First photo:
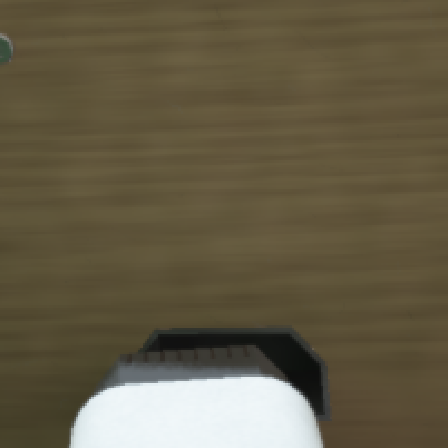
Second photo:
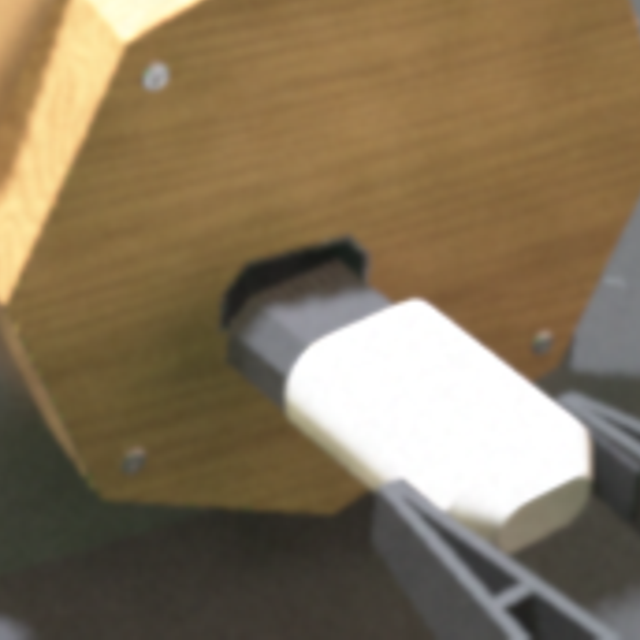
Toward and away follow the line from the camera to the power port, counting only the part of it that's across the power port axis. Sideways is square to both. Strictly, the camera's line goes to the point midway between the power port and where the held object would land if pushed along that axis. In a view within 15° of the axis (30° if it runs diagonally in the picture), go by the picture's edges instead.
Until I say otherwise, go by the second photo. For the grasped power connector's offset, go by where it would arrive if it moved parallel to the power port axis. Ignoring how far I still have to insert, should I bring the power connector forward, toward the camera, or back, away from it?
I should bring it back.
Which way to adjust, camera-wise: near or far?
Far.
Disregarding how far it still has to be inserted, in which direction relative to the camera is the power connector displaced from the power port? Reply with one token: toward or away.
toward
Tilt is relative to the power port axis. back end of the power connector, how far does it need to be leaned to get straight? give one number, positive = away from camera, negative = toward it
-7°
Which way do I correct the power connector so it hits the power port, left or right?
right
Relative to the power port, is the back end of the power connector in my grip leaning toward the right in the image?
Yes
